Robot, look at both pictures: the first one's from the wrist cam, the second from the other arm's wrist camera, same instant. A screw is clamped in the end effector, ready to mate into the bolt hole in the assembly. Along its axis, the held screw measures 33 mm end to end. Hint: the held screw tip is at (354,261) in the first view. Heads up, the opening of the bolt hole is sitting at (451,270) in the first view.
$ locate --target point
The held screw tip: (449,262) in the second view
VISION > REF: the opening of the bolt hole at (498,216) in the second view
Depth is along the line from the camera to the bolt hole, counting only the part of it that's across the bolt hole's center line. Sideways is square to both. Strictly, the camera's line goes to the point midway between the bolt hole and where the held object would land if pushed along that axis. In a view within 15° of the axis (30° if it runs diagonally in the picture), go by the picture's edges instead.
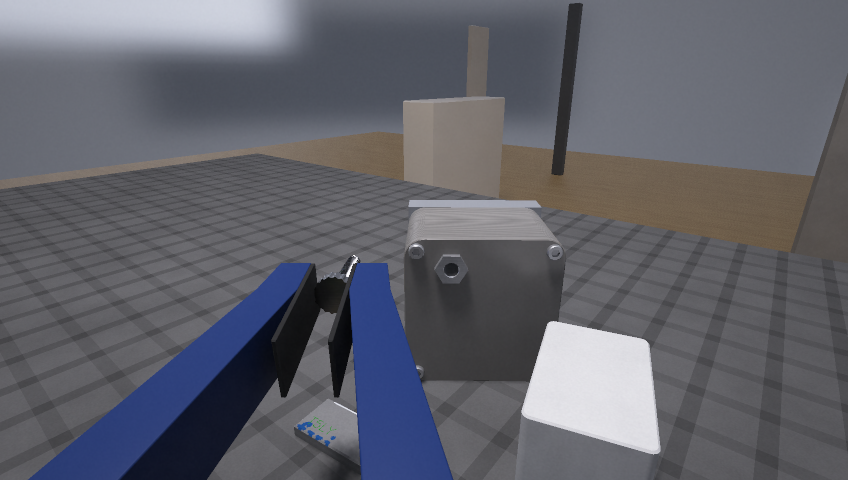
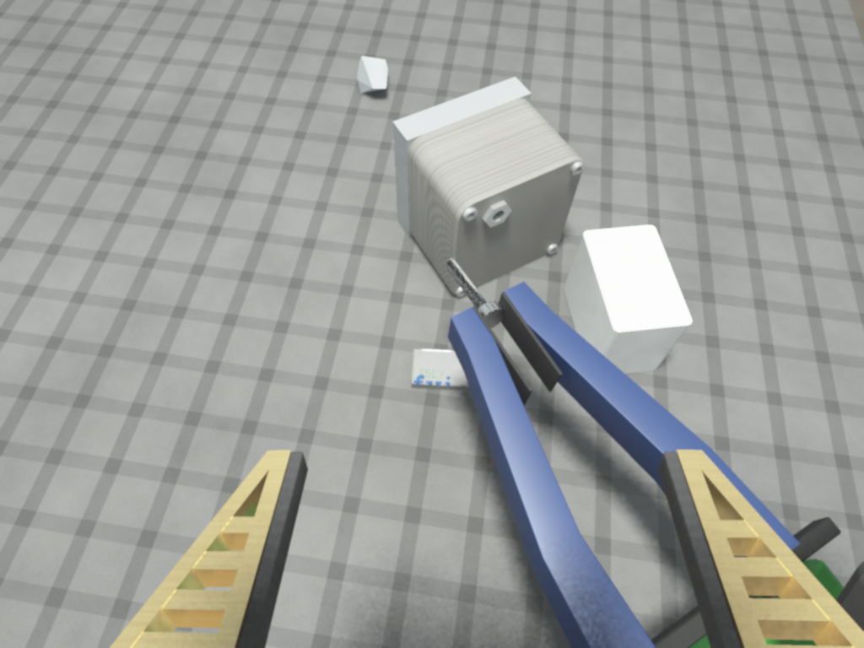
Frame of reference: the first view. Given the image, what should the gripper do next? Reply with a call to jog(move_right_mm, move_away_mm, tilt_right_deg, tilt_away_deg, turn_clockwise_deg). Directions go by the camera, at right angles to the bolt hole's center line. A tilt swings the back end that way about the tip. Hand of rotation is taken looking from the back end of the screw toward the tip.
jog(38.6, 7.0, 2, 5, 0)
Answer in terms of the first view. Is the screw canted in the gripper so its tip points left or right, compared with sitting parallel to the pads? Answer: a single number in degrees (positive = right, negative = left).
2
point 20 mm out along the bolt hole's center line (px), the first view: (453,292)
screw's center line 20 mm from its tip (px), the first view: (342,280)
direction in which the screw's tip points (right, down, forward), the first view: [0.04, -0.26, 0.96]
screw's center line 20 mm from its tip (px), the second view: (474,296)
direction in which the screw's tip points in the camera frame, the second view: [-0.47, -0.72, 0.52]
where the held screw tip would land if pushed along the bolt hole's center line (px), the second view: (427,229)
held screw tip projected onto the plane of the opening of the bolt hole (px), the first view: (361,243)
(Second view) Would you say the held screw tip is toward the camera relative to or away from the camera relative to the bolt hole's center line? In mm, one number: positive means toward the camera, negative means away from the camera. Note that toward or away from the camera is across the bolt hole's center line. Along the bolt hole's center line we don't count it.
27.1
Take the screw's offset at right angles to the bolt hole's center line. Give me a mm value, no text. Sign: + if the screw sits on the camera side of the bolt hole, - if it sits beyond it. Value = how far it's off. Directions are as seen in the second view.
27.1
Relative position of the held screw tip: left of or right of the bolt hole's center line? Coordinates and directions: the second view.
left
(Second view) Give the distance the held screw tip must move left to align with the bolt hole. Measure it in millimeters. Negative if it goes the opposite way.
-28.3
